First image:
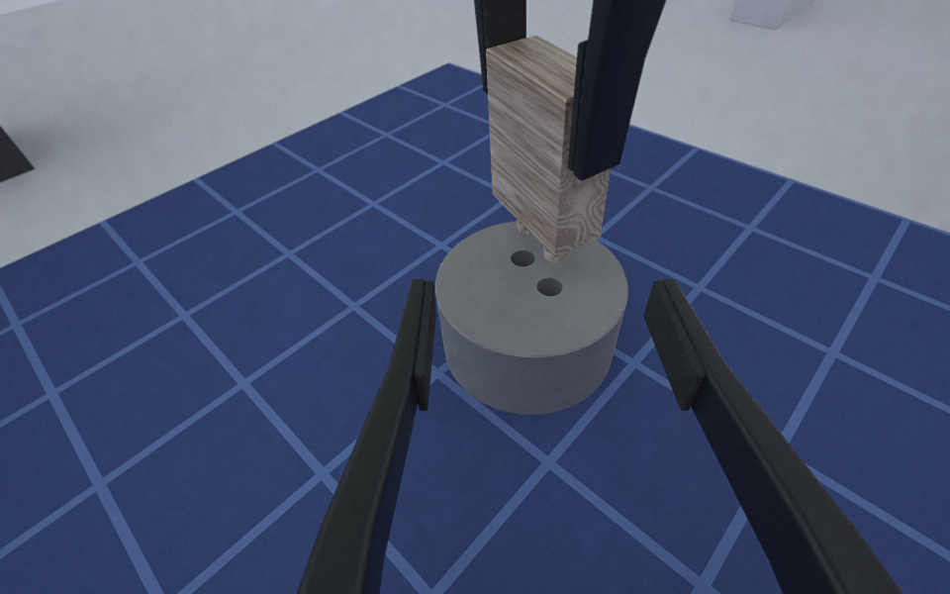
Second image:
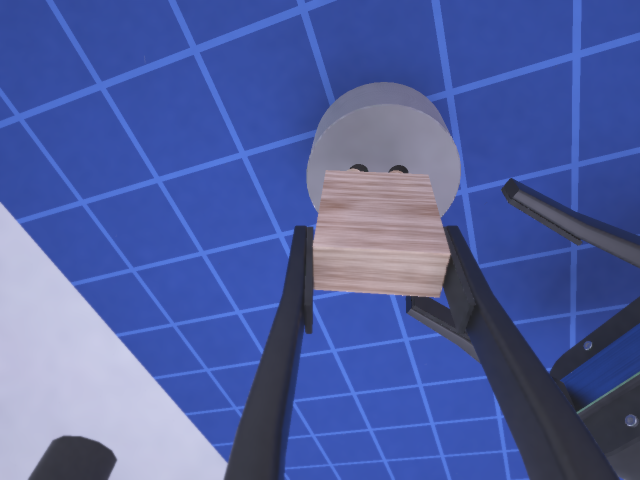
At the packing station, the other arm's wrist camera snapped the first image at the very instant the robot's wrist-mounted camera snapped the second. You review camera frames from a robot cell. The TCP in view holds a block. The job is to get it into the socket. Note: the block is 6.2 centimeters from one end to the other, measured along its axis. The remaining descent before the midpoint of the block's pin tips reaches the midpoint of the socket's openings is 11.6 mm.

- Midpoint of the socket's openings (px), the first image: (535, 272)
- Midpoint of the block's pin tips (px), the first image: (541, 241)
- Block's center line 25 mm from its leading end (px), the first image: (544, 182)
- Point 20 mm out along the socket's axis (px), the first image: (538, 229)
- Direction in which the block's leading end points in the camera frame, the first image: [0.07, 0.68, 0.73]
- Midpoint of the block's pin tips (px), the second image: (374, 178)
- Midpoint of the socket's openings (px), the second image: (378, 173)
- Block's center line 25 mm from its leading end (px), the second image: (375, 208)
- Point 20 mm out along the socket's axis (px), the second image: (379, 195)
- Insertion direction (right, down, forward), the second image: [0.09, -0.57, 0.82]
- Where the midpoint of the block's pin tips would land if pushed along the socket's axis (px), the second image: (373, 166)
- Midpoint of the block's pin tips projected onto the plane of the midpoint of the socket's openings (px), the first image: (540, 265)
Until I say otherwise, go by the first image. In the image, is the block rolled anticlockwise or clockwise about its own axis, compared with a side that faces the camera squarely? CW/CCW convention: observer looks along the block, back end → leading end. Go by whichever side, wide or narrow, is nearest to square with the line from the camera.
Anticlockwise
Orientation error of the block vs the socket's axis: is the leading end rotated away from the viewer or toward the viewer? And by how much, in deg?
0°
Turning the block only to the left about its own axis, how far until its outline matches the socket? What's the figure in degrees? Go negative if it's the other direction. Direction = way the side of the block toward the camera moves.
-1
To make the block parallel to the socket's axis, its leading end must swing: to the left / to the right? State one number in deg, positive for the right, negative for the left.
-1
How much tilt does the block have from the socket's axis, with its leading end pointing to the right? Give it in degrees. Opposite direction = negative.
1
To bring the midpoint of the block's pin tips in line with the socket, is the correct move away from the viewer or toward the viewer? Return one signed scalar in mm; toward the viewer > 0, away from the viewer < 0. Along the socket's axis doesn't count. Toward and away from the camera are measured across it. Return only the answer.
4
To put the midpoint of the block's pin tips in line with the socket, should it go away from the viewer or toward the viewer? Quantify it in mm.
4 mm toward
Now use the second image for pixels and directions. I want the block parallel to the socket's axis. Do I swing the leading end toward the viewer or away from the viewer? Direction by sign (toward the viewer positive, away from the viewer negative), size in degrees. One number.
-1
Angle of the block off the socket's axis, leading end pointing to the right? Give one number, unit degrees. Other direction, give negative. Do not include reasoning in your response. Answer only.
0
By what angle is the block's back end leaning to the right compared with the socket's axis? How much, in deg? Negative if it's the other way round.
0
